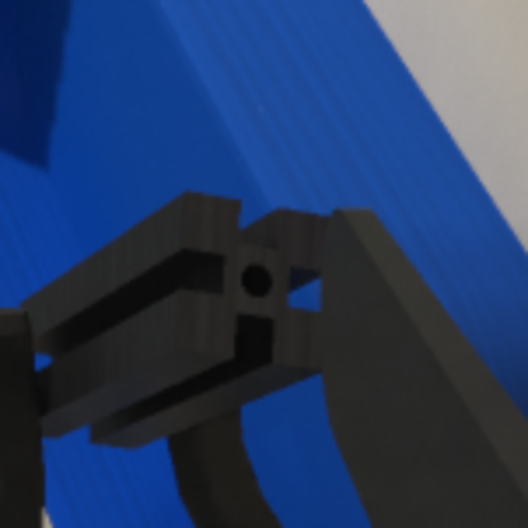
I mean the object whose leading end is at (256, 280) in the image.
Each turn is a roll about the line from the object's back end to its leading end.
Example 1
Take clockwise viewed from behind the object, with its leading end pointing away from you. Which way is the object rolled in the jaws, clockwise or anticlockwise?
Anticlockwise
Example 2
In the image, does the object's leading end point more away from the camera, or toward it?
Toward
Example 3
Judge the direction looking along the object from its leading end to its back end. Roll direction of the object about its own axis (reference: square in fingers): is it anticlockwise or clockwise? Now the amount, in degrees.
16° clockwise
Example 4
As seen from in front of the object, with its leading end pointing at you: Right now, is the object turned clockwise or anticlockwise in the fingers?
Clockwise
